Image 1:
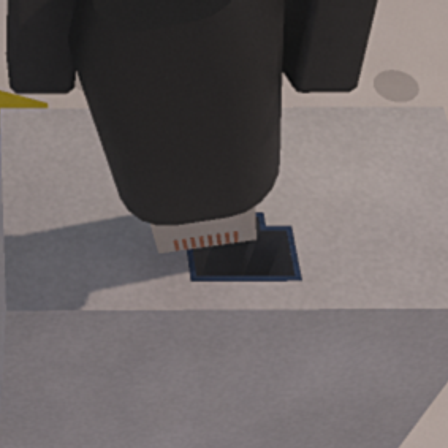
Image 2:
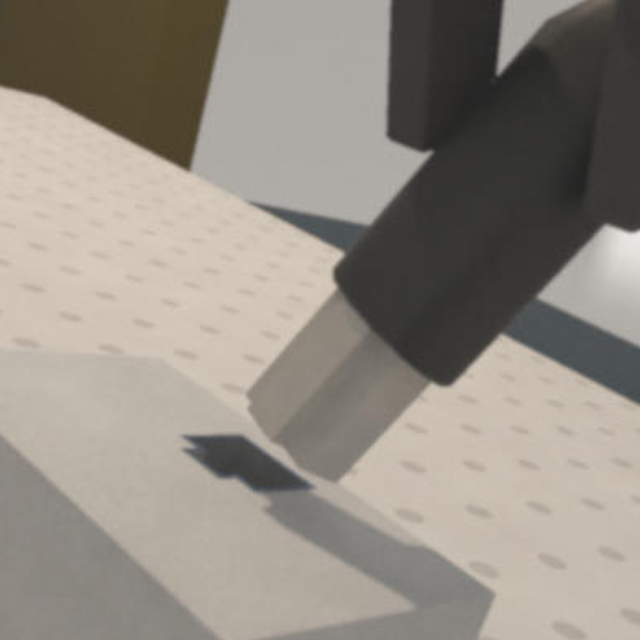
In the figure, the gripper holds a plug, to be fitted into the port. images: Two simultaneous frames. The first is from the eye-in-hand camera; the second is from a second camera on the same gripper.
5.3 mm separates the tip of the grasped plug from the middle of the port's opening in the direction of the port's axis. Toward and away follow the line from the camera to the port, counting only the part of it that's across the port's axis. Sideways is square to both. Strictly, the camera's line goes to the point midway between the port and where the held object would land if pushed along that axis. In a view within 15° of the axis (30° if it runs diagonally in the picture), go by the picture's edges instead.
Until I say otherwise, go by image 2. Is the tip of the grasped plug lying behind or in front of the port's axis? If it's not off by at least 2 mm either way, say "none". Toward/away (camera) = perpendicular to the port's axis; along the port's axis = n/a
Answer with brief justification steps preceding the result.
Image 2: bottom at (289, 439), port at (248, 461)
Image 1: bottom at (204, 221), port at (241, 253)
Let g be the gap along the axis, d the offset away from image 2's camera, and s the offset to the right in image 2
s ≈ 3.6 mm
In image 2 it looks 3.4 mm out along the axis: 0.94 g + 0.35 d - 0.01 s = 3.4
In image 1 it looks -5.5 mm across the axis (right is positive): 0.93 d - 0.37 s = -5.5
Solving: g = 5.3 mm, d = -4.5 mm
Answer: in front

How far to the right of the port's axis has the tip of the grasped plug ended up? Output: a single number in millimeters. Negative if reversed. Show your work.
Bottom at (289, 439), port at (248, 461)
Gap along the axis ≈ 5.3 mm
Pushed straight in, it lands at (276, 485)
Its miss has a component of 33.5 px to the right
Scale that way ≈ 9.33 px/mm
Offset = 33.5 / 9.33 = 3.6 mm
Answer: 3.6

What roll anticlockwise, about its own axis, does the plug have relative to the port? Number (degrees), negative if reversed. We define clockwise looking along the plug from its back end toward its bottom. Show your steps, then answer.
Across its bottom, its midline runs from (263, 403) to (317, 477)
Matched to the port, that would run from (263, 403) to (317, 477)
So it's rolled about 0°
Answer: 0

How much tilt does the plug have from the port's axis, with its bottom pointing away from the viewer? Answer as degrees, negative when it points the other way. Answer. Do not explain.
-1

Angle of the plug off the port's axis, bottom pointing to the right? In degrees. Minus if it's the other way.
-24

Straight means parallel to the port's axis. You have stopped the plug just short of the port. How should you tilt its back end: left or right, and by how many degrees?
Left, 24°
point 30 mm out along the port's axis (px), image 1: (310, 61)
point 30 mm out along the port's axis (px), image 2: (327, 183)
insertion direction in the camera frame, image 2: [-0.29, 0.86, 0.42]
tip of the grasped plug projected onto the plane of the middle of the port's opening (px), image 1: (196, 249)
